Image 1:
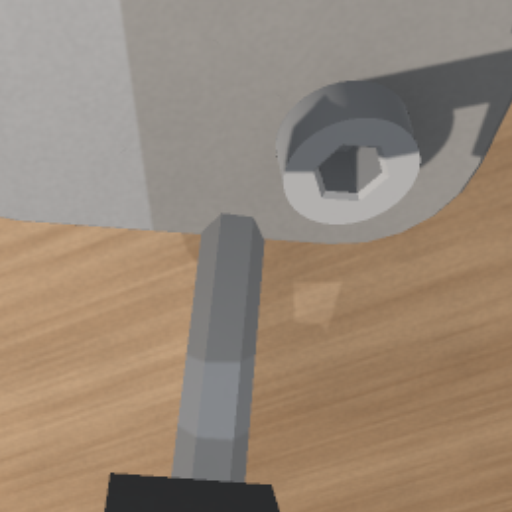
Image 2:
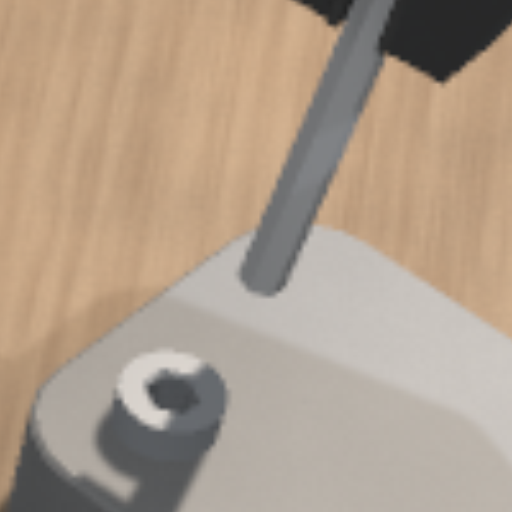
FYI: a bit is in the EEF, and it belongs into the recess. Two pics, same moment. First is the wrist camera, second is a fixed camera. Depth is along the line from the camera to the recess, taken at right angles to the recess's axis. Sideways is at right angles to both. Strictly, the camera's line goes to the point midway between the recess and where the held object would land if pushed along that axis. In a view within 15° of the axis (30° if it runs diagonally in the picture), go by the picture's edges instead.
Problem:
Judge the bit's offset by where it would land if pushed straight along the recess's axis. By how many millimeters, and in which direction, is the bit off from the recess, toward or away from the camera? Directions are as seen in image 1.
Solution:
5.4 mm toward the camera
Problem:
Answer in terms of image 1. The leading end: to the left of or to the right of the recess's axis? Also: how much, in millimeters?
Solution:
11.6 mm left
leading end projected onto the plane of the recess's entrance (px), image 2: (242, 339)
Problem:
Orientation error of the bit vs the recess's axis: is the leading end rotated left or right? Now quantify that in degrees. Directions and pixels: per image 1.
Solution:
10° right
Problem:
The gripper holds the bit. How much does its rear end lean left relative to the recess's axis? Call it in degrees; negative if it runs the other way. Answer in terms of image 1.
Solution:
10
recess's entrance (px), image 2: (173, 391)
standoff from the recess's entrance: 10.0 mm
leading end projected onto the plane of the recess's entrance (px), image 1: (221, 162)
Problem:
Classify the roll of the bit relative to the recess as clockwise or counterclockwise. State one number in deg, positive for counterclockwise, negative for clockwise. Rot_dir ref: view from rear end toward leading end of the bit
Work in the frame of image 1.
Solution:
5
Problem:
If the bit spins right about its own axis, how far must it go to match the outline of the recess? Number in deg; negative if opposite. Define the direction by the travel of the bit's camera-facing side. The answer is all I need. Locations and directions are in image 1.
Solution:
5
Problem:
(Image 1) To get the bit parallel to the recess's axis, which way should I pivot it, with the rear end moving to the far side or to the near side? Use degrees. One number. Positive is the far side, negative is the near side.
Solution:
5
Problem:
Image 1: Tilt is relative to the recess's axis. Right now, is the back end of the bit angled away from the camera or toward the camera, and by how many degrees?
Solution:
Toward the camera, 5 degrees
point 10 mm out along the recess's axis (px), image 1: (369, 244)
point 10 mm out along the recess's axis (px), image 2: (189, 336)
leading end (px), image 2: (260, 283)
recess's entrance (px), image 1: (351, 173)
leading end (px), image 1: (233, 234)
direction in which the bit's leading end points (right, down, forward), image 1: [0.17, -0.78, 0.60]
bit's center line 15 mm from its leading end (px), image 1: (221, 350)
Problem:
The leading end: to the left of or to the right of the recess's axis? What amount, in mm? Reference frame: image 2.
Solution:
6.1 mm right
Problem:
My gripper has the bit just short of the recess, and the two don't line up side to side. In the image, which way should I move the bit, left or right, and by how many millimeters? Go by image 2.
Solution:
Left, 6.1 mm
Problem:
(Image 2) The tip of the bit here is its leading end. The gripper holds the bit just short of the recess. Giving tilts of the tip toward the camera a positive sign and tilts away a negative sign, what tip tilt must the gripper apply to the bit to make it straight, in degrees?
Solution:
-9°
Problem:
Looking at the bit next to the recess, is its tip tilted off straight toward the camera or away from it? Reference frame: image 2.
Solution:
Its tip is tilted off toward the camera.
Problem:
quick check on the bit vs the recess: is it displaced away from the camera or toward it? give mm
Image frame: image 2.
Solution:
away from the camera, 11.3 mm
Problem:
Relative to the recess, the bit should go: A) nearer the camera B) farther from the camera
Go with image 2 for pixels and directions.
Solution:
A
